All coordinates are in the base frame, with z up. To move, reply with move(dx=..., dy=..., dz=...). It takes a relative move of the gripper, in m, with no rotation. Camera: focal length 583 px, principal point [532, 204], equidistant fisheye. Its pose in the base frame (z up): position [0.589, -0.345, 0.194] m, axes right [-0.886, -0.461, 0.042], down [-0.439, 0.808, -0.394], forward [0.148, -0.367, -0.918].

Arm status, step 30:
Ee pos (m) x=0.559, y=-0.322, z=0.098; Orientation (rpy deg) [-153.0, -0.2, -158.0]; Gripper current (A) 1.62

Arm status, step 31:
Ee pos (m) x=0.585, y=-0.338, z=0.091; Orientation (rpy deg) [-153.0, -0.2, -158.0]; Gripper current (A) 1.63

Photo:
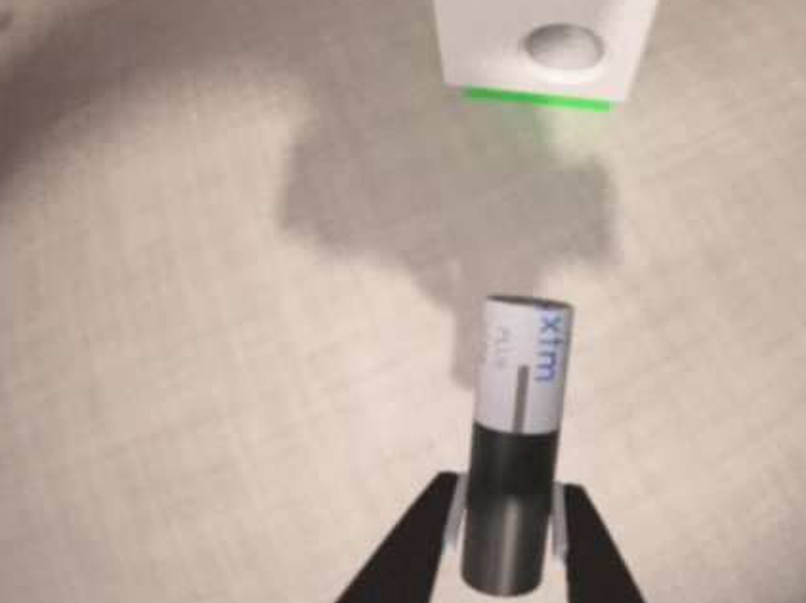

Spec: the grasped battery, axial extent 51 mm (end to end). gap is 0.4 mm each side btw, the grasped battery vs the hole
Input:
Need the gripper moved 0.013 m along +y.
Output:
move(dx=0.000, dy=0.013, dz=0.000)

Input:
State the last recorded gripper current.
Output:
1.63 A

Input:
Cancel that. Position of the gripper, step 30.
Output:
x=0.559, y=-0.322, z=0.098
